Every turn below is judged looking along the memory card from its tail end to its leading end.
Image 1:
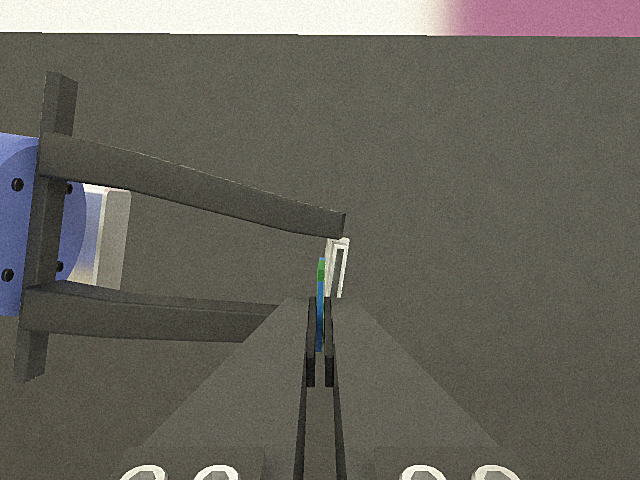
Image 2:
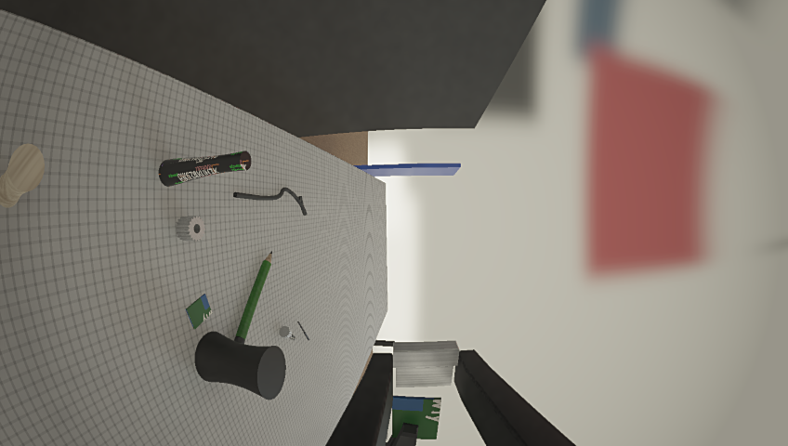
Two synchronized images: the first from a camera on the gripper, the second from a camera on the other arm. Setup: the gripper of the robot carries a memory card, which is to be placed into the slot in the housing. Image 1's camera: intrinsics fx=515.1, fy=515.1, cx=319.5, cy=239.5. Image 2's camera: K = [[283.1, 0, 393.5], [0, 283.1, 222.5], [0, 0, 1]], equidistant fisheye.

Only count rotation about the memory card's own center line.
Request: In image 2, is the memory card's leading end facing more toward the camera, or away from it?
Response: Toward
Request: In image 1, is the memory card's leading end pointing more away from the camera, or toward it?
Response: Away
